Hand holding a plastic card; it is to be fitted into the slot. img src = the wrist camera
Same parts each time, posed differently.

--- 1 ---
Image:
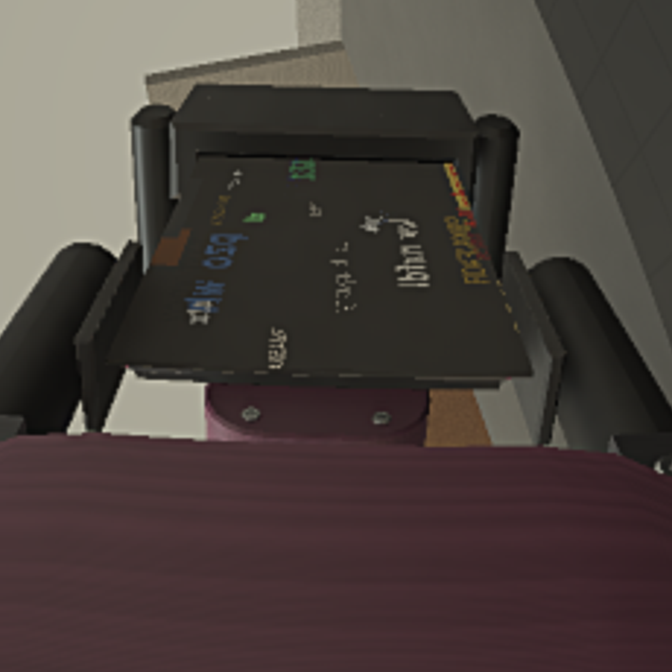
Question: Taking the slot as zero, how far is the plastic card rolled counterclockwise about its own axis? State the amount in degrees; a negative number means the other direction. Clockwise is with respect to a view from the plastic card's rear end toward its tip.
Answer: 0
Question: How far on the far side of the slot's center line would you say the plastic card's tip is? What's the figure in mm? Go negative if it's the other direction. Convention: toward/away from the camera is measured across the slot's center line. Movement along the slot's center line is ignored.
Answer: 0.0
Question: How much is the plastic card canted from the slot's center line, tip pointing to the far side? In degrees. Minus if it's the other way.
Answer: 0
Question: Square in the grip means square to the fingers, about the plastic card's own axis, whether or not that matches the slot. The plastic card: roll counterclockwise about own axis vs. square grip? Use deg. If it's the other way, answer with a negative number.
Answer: 0
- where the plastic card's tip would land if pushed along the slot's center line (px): x=325, y=161
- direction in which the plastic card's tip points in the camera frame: [0.00, -0.29, 0.96]

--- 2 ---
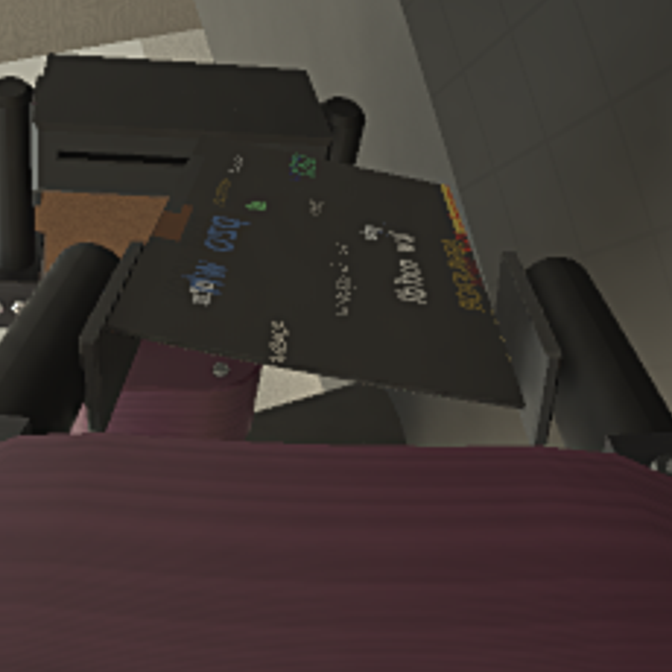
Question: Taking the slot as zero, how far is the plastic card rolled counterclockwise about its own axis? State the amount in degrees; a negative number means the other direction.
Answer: -4
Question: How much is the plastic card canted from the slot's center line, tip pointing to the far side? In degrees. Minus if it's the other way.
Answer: 14
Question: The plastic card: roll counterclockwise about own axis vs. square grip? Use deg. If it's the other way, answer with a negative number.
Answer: -11
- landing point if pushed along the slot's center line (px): x=318, y=142
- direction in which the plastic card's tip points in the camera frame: [0.00, -0.29, 0.96]

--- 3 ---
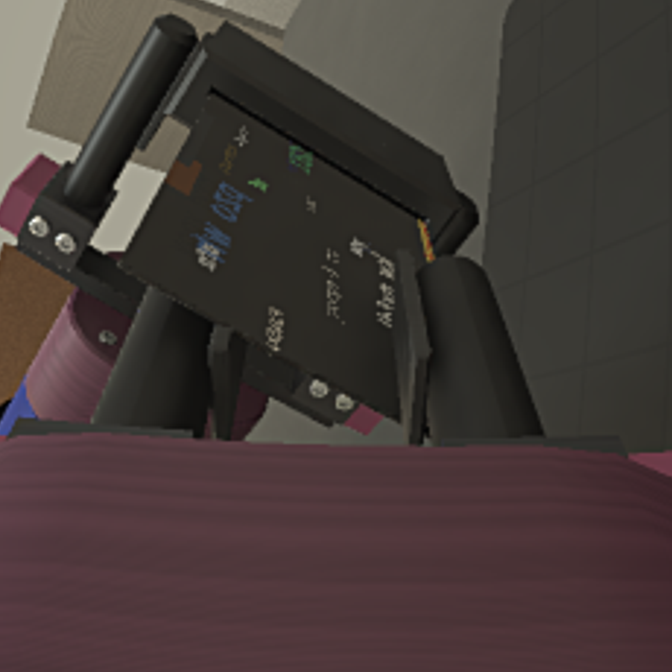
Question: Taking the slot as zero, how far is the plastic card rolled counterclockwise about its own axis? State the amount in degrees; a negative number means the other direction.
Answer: 0
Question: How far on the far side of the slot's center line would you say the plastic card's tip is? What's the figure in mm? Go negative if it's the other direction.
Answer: -0.1
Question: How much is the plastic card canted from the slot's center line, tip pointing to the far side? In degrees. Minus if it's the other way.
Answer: 0
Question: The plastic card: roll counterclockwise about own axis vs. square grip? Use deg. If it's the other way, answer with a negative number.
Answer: -31
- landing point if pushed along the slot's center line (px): x=319, y=158
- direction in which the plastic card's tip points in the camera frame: [0.00, -0.29, 0.96]
